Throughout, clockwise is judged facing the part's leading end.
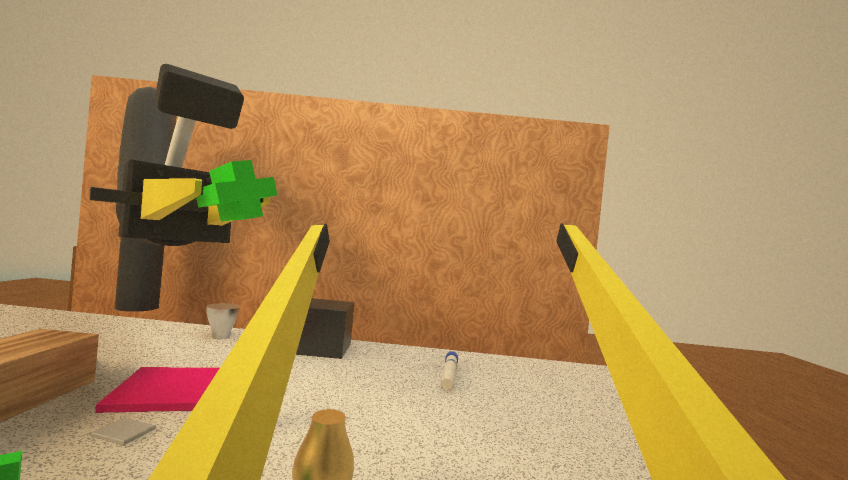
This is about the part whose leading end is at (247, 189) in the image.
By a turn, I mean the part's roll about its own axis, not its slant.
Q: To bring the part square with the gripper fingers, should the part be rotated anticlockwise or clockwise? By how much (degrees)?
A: clockwise, 16°
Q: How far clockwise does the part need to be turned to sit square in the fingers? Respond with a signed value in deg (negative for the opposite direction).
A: 16
